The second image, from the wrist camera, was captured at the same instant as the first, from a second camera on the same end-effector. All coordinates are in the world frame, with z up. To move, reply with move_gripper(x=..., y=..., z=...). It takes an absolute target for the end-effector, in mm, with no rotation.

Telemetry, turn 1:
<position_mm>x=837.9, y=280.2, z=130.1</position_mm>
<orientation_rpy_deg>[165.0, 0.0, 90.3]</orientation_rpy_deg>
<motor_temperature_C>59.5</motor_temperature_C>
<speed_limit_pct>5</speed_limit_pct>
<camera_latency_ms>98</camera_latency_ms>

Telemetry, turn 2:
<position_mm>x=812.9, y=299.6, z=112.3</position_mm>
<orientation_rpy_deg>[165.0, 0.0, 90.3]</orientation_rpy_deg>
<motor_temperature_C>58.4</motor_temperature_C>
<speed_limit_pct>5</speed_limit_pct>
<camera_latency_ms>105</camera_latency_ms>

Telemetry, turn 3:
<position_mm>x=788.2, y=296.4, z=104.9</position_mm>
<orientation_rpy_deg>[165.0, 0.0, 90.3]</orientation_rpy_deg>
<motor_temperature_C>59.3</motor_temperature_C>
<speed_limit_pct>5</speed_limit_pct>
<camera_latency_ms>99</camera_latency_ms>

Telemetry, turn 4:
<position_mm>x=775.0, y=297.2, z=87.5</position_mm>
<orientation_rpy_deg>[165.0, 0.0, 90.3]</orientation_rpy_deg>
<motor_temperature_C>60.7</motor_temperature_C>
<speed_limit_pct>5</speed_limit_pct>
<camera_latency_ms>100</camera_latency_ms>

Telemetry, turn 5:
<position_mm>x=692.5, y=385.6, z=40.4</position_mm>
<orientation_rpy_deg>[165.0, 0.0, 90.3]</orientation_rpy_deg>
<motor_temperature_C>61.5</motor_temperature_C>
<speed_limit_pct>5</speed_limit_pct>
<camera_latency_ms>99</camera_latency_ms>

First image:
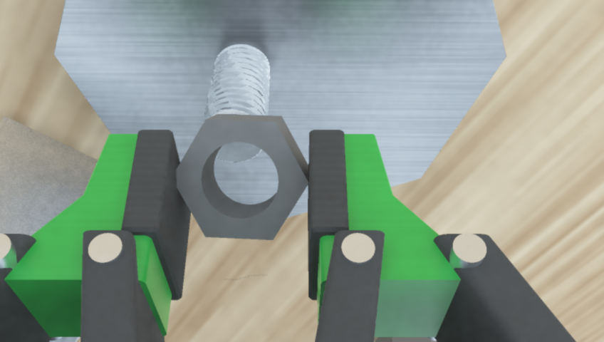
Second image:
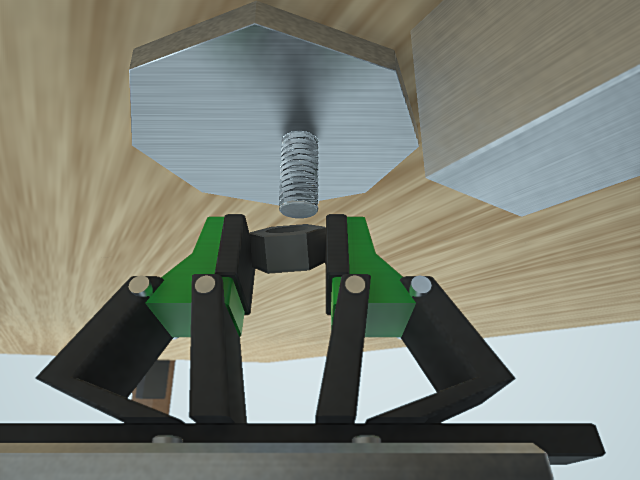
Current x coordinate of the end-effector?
692.5

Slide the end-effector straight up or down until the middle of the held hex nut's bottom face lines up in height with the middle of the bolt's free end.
move_gripper(x=692.5, y=385.6, z=33.9)

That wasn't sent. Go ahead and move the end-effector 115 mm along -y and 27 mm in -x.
move_gripper(x=665.5, y=270.6, z=40.4)

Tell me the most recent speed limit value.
5%
